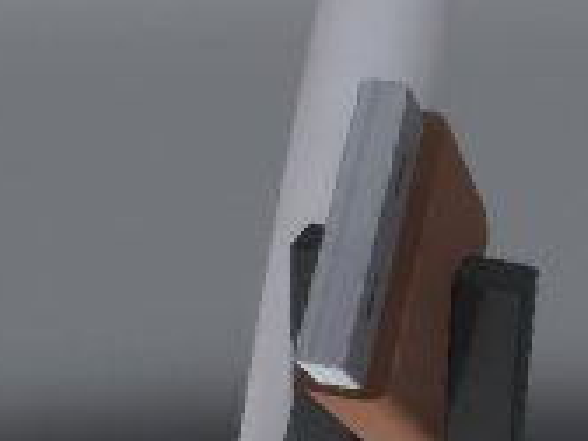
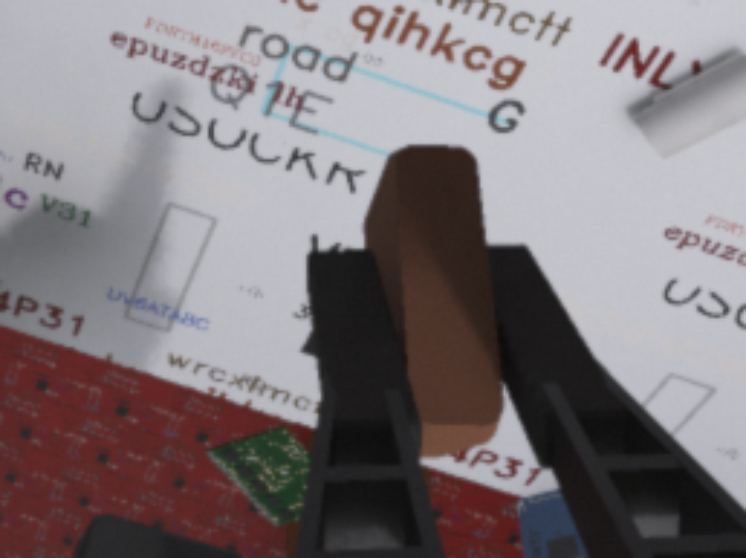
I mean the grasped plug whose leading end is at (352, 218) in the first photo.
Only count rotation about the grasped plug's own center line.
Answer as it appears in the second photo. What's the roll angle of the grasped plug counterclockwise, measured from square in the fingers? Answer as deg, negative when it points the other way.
-3.0
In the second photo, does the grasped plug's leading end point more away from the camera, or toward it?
away
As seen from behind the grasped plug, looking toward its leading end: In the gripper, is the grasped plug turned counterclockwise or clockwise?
clockwise
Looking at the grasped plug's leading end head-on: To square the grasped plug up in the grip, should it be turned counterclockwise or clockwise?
clockwise
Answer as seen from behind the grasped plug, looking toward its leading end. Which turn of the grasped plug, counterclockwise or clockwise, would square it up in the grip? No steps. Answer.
counterclockwise
